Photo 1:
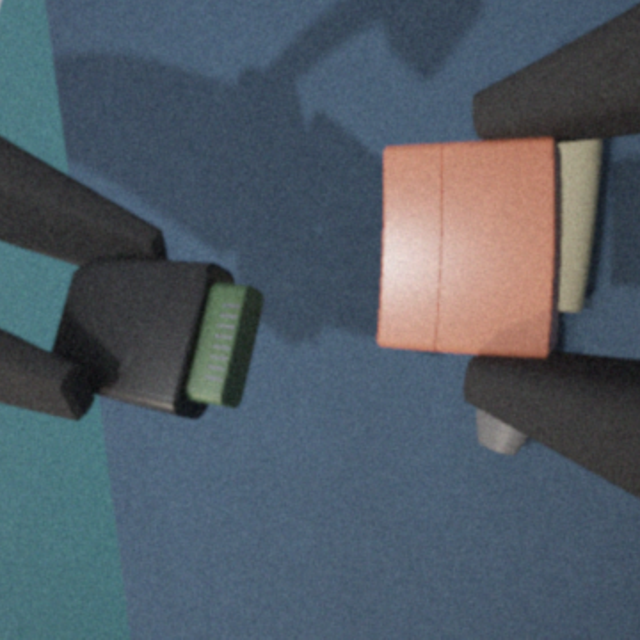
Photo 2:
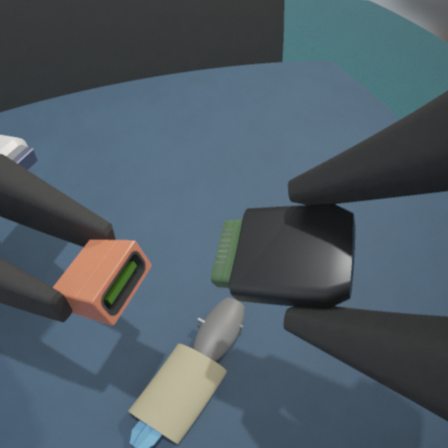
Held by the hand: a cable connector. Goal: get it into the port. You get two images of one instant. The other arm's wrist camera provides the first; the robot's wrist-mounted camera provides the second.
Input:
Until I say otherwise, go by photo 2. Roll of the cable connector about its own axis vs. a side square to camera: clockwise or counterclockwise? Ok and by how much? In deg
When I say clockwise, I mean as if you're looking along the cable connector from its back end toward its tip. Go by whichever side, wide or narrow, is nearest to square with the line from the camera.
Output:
Clockwise, 24 degrees

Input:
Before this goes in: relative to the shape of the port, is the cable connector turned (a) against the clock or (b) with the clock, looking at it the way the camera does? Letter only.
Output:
a

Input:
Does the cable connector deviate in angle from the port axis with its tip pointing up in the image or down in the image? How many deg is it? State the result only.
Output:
0 degrees

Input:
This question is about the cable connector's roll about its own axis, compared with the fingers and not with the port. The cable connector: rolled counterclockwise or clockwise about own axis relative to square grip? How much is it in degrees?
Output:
Clockwise, 24 degrees

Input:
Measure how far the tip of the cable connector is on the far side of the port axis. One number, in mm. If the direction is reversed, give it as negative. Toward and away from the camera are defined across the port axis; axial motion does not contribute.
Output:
14.1

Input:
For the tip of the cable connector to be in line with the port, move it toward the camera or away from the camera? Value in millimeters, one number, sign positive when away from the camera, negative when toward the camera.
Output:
-14.1
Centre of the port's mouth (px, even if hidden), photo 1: (397, 246)
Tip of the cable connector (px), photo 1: (244, 347)
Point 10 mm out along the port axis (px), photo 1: (336, 244)
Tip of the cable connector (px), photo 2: (222, 253)
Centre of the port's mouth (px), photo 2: (124, 282)
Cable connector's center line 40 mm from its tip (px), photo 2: (348, 255)
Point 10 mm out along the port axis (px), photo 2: (147, 286)
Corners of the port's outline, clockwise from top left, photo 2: (135, 250), (145, 266), (113, 315), (101, 301)
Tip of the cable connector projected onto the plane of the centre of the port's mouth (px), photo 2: (154, 251)
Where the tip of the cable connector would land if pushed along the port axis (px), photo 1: (397, 366)

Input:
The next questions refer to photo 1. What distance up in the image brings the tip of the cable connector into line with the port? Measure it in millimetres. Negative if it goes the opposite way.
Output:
17.7

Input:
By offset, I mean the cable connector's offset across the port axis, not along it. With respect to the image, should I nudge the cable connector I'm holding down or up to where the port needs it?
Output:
up
